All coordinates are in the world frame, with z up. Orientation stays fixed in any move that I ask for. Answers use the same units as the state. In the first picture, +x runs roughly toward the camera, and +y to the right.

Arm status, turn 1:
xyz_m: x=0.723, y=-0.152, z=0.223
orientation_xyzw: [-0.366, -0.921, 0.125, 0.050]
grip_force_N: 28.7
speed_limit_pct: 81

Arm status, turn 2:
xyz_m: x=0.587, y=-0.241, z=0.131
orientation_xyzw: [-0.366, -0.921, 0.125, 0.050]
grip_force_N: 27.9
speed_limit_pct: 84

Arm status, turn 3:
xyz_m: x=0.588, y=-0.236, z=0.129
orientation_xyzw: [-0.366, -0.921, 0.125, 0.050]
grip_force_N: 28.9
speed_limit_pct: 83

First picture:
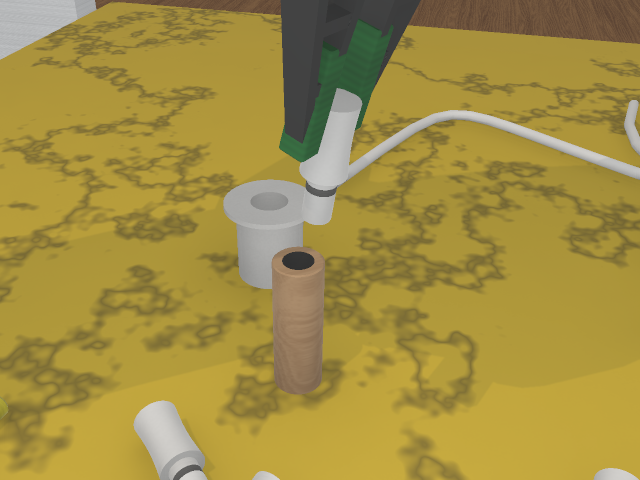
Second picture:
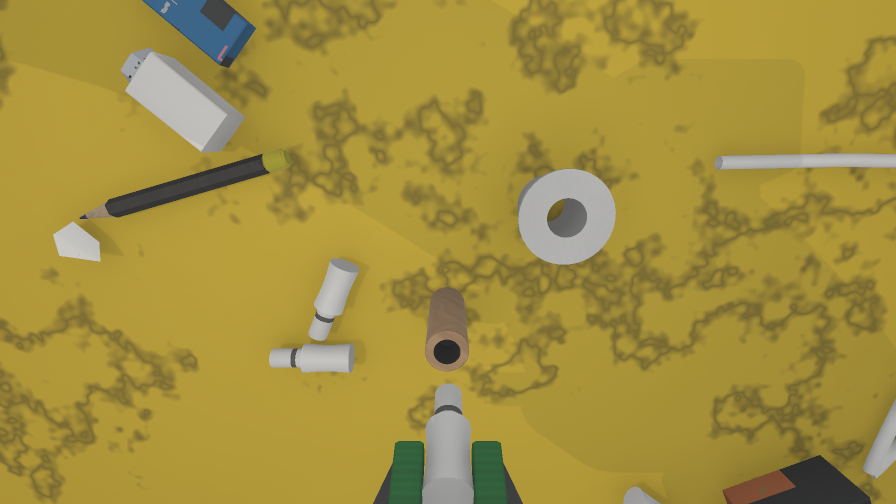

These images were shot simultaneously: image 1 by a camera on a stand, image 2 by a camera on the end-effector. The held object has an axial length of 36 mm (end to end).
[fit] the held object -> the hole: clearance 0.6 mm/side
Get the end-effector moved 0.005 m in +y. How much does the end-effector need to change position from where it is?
x=0.000, y=0.005, z=0.000
